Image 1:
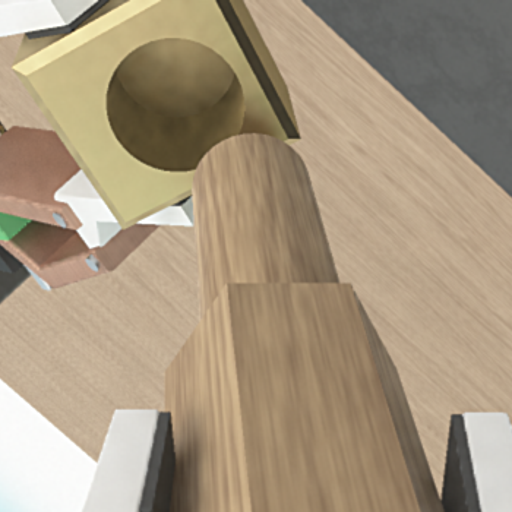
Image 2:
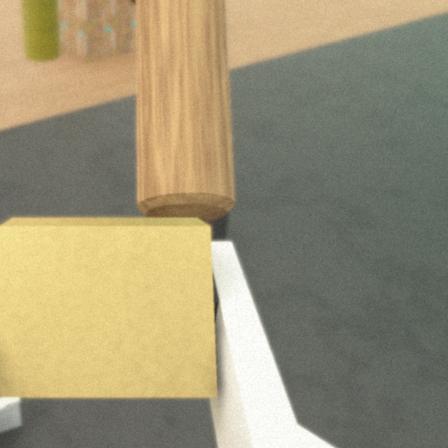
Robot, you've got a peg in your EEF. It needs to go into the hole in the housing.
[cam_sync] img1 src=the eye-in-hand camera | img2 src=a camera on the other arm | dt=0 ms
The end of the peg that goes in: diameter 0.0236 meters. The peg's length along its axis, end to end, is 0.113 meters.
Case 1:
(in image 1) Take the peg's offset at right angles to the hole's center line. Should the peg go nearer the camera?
Yes
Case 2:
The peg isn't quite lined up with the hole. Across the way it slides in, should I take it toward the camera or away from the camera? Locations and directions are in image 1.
toward
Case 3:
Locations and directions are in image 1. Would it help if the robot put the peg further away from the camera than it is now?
No
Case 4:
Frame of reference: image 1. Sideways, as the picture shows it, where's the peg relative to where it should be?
Too far right
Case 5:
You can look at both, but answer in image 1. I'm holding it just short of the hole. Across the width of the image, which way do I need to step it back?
To the left.
